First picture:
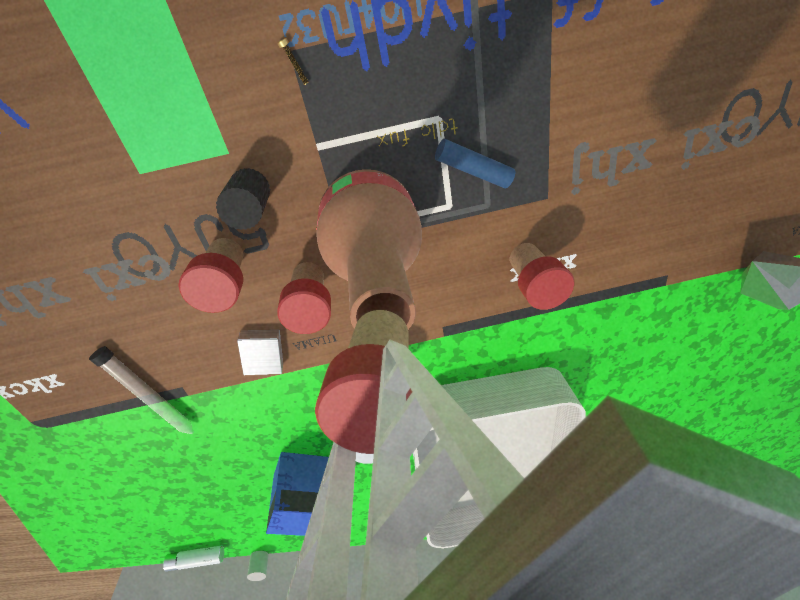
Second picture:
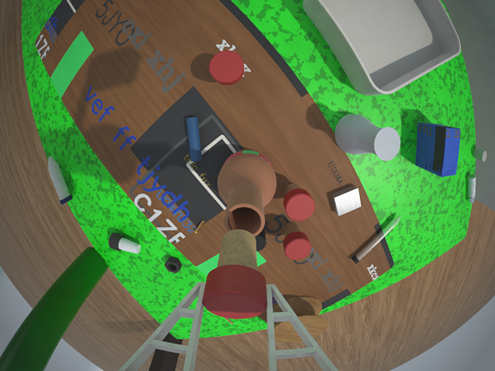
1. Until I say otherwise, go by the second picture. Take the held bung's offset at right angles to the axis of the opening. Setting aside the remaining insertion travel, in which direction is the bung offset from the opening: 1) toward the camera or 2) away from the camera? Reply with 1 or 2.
2

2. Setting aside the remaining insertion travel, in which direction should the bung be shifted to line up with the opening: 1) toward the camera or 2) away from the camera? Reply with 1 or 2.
1

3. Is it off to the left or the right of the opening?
left

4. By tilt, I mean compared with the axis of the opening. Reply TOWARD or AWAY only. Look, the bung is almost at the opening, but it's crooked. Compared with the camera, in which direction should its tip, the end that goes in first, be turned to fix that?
AWAY
